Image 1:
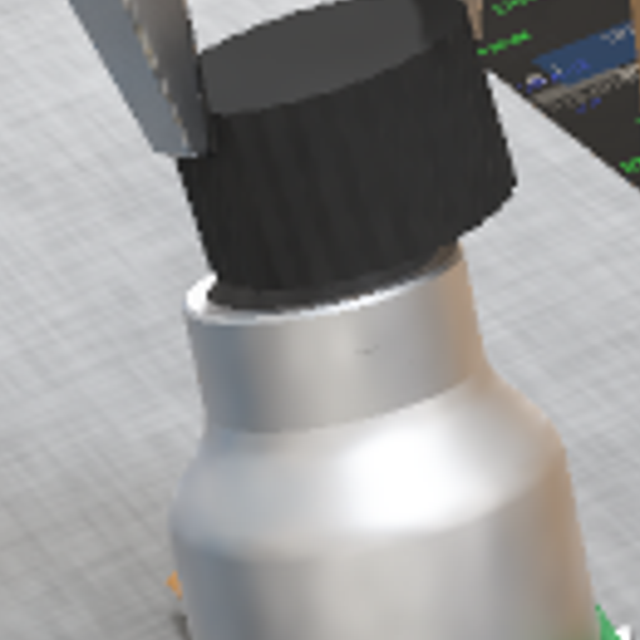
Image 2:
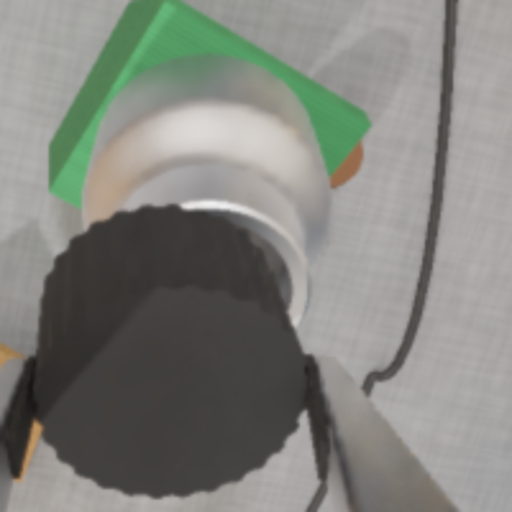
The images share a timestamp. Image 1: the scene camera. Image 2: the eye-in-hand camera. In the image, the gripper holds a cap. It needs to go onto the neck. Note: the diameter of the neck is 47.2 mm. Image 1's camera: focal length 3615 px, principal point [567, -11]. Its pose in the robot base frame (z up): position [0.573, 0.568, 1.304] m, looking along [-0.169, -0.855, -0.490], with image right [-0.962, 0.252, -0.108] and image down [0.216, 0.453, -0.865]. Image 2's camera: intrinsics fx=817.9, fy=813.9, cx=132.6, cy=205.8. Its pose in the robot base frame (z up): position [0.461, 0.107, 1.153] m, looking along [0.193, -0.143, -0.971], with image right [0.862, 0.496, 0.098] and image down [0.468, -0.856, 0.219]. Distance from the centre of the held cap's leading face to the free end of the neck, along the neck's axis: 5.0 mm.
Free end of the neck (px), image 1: [322, 271]
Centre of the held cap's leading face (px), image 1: [363, 221]
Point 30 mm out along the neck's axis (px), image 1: [285, 95]
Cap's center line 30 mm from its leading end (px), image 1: [312, 55]
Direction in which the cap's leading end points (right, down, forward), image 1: [0.26, 0.92, 0.27]
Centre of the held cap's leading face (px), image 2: [158, 307]
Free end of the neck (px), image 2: [207, 293]
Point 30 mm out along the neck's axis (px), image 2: [208, 381]
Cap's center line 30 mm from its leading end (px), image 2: [172, 397]
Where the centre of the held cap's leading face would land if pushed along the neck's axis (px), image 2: [159, 294]
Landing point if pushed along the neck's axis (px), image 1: [369, 250]
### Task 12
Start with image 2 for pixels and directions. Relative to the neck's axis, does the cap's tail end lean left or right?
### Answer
Right
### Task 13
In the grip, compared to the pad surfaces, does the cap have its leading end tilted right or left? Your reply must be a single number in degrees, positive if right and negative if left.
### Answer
-7
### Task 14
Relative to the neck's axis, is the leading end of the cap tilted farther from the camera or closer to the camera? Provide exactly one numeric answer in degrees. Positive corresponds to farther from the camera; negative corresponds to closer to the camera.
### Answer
1
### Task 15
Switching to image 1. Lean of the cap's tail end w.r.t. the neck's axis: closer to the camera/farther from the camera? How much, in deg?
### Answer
Closer, 5°
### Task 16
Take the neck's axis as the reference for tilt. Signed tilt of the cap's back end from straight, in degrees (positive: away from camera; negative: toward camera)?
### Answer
-5°
